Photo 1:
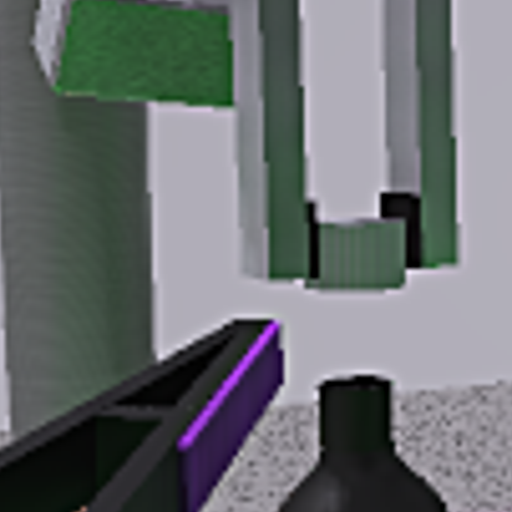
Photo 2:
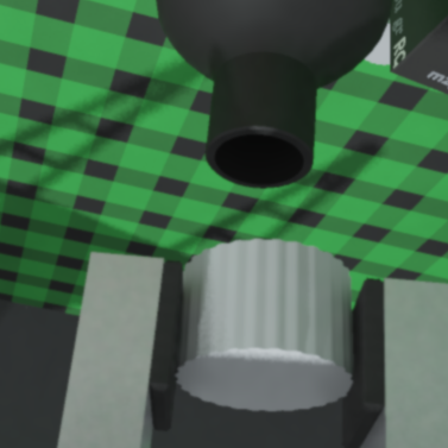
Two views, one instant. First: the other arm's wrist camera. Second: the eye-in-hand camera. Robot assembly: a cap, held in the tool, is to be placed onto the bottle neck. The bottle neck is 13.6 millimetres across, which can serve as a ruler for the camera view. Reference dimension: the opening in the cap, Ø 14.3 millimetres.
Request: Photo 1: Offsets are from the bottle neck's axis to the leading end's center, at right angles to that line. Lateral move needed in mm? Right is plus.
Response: -0.7 mm
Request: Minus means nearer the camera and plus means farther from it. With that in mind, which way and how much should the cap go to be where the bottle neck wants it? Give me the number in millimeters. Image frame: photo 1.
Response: -3.0 mm
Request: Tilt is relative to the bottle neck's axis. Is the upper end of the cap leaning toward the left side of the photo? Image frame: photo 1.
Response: No
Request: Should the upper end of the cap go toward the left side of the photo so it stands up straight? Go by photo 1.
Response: Yes
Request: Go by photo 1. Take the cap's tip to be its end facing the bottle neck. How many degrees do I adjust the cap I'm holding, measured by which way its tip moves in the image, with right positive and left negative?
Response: 2.3°
